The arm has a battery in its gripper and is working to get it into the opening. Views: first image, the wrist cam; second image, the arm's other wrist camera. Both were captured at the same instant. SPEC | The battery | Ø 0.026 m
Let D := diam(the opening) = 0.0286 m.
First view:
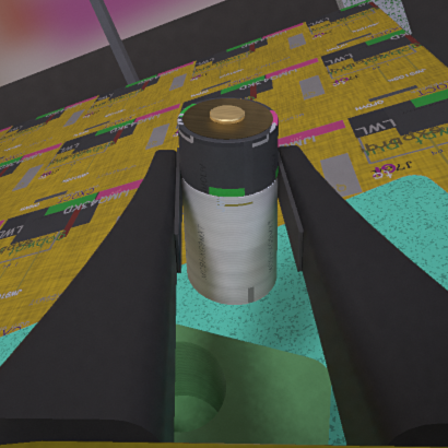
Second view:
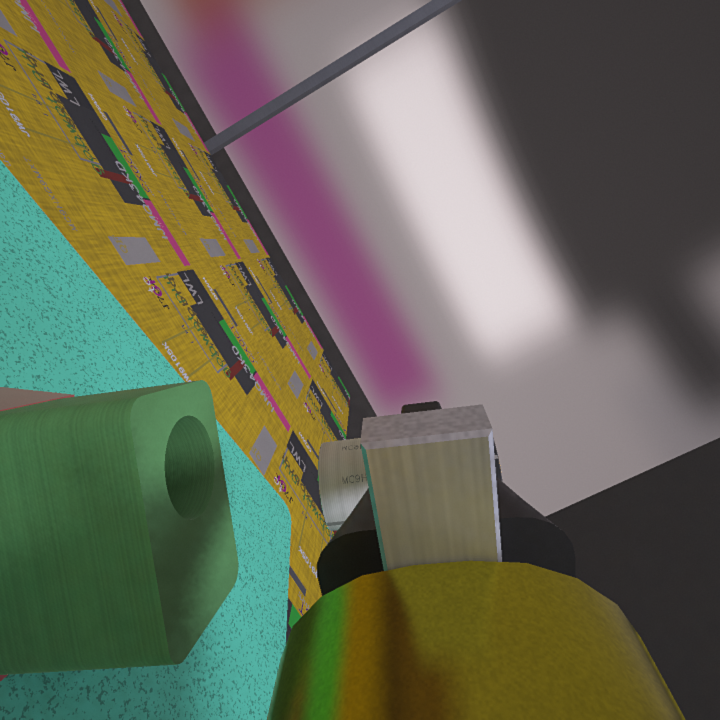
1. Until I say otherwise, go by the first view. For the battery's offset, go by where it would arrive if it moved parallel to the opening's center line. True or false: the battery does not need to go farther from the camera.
True
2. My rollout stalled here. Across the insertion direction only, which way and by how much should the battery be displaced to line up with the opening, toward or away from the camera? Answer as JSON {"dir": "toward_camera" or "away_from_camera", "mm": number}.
{"dir": "toward_camera", "mm": 8.8}
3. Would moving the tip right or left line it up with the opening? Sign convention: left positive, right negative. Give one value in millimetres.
17.4
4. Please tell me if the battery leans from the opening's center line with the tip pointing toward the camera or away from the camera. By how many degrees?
1° toward
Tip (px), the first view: (231, 270)
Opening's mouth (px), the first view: (178, 382)
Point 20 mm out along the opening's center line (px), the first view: (174, 334)
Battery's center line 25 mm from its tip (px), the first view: (229, 198)
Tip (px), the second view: (326, 485)
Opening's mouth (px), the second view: (192, 466)
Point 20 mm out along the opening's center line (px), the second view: (260, 458)
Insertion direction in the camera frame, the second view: [-0.99, 0.13, 0.11]
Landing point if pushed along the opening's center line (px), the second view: (219, 496)
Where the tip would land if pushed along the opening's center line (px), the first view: (233, 355)
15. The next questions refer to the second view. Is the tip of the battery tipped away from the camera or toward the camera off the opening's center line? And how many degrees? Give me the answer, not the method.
1° toward
